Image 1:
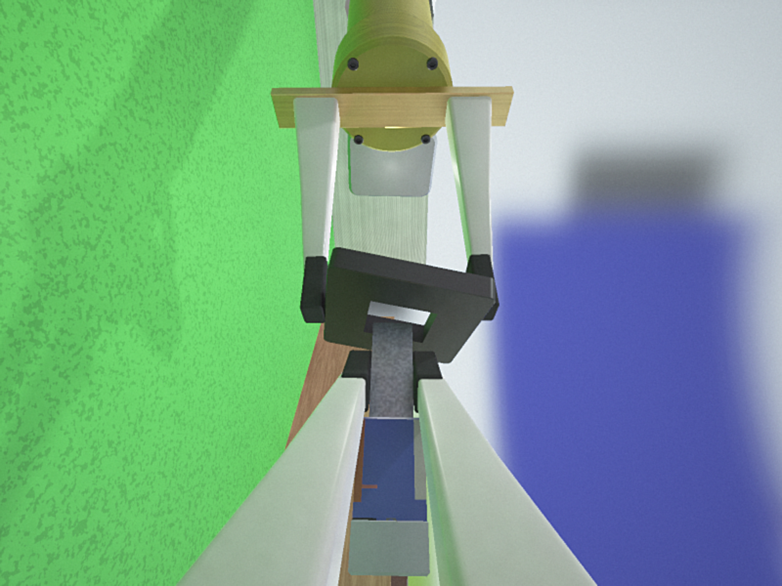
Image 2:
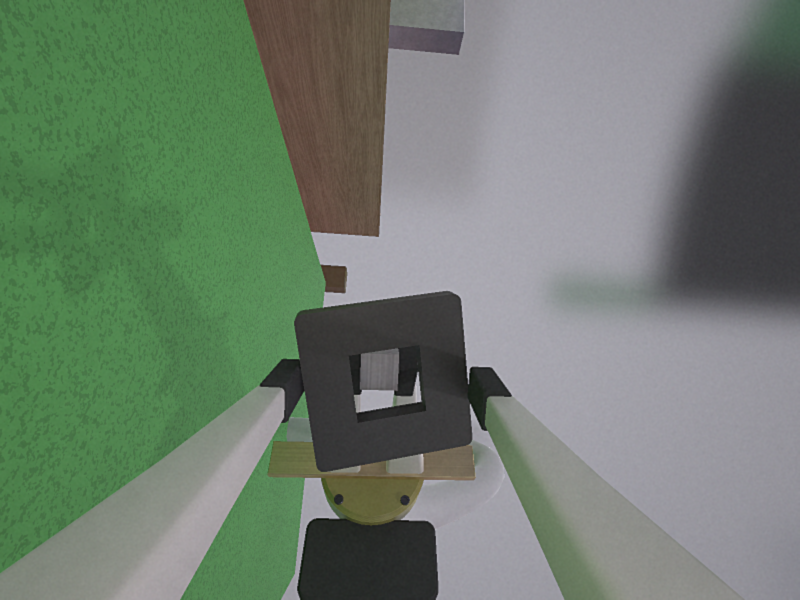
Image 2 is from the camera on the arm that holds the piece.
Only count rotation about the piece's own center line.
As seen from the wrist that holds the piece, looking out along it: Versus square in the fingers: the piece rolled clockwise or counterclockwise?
Counterclockwise
